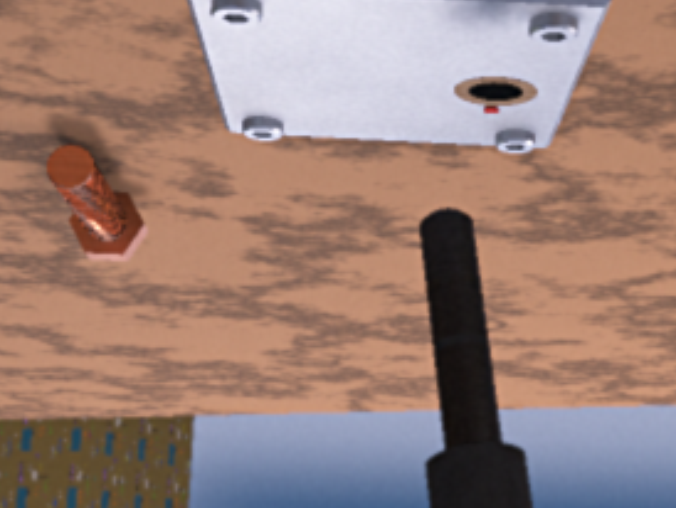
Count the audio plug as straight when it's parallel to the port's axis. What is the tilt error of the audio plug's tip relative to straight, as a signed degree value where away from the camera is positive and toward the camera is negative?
+15.0°

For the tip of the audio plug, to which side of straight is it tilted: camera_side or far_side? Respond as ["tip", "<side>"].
["tip", "far_side"]

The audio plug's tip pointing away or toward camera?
away

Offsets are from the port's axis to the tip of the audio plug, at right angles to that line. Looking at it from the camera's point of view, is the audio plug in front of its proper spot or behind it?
front

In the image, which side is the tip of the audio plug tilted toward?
Left

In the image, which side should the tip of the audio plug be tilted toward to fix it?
Right

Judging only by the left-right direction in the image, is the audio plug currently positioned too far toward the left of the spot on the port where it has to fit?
Yes

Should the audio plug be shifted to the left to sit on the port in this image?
No
